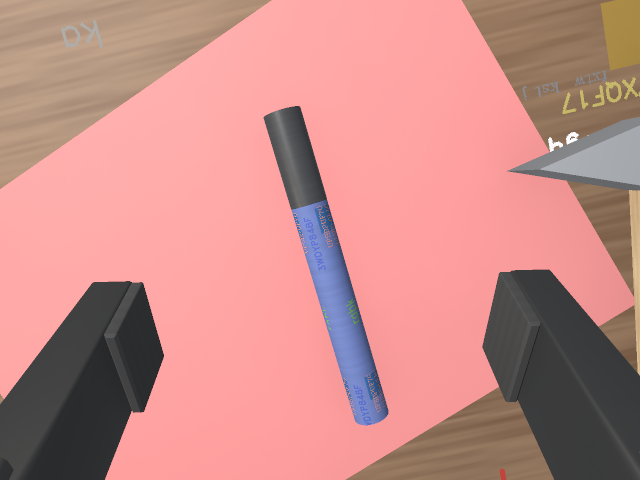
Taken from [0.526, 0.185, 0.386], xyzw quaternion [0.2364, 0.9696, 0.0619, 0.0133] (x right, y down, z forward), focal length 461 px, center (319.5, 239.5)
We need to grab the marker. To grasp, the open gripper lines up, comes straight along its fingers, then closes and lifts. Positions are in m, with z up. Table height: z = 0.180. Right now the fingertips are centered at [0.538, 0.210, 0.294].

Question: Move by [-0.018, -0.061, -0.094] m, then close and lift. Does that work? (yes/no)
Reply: no
